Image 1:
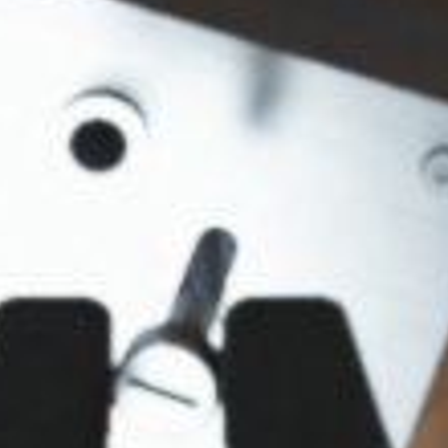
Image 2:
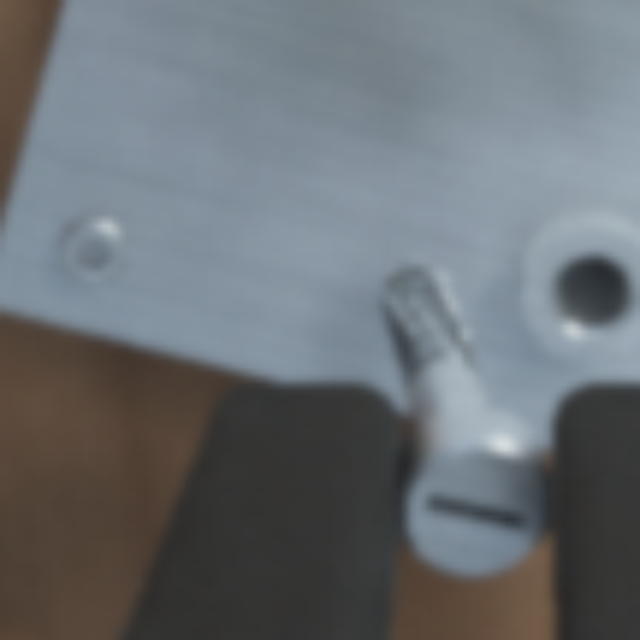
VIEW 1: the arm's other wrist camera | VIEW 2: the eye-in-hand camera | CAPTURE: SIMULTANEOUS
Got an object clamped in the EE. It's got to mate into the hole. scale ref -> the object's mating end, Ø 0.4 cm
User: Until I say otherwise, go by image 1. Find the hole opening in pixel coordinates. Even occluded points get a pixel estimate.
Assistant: (98, 145)
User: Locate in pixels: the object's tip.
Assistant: (217, 245)
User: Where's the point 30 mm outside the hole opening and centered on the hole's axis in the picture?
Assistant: (58, 298)
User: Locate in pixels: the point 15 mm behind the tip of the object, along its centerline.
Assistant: (188, 325)
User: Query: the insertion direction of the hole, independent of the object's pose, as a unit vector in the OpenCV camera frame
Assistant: [0.05, -0.32, 0.95]
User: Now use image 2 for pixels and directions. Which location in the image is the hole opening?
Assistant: (592, 295)
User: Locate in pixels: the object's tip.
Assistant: (415, 291)
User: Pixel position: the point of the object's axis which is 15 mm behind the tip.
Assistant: (449, 411)
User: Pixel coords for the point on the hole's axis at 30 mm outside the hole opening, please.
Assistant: (634, 539)
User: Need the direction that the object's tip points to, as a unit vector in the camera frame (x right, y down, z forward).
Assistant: [-0.15, -0.33, 0.93]
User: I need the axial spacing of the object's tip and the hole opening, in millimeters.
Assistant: 10
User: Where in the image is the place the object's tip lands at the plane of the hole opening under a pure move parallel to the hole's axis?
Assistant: (413, 225)
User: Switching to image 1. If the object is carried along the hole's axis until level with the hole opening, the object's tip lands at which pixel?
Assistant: (222, 199)
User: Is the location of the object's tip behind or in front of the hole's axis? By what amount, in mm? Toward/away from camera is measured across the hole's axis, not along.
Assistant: 3 mm behind
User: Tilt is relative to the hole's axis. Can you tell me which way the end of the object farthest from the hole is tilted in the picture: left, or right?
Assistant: Left
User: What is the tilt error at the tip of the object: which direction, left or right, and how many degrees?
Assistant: Right, 6°
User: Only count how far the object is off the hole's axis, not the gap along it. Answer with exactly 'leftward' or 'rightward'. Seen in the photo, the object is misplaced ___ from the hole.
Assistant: rightward
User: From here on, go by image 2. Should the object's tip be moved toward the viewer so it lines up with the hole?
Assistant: No
